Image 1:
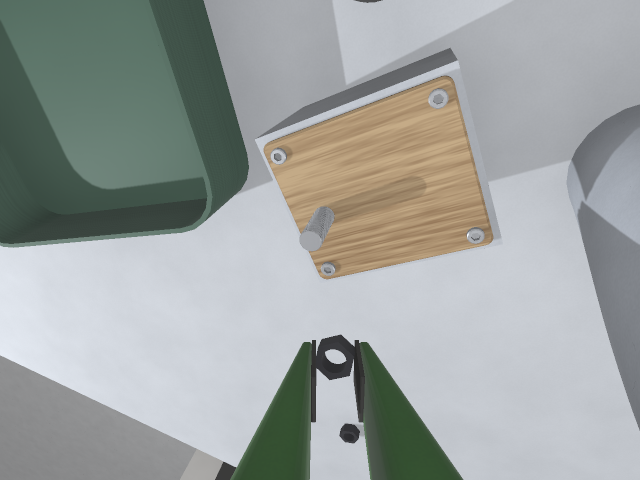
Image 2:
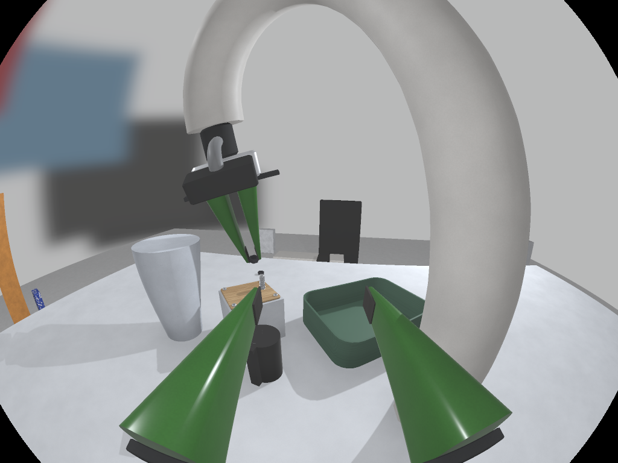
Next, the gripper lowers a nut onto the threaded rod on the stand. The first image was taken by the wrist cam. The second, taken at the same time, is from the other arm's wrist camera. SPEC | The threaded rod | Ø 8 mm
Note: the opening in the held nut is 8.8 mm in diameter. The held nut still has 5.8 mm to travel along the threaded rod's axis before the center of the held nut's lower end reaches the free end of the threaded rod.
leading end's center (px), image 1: (336, 352)
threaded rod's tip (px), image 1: (310, 241)
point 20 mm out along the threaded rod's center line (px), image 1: (292, 273)
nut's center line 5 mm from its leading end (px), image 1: (334, 358)
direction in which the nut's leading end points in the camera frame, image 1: [0.19, -0.18, 0.97]
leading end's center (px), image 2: (254, 261)
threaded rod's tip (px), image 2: (261, 274)
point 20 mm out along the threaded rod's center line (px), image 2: (260, 261)
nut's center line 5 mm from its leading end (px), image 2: (253, 258)
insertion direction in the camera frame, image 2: [-0.01, 0.97, 0.22]
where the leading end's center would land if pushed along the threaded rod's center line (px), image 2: (254, 264)
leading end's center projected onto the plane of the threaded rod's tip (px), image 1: (340, 341)
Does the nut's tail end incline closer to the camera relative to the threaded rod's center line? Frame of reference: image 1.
yes
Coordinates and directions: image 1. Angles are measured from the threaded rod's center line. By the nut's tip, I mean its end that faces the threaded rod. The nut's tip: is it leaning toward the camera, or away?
away
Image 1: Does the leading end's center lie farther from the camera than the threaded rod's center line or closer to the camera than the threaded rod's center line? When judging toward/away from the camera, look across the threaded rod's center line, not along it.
farther
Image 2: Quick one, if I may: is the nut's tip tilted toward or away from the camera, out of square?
Away
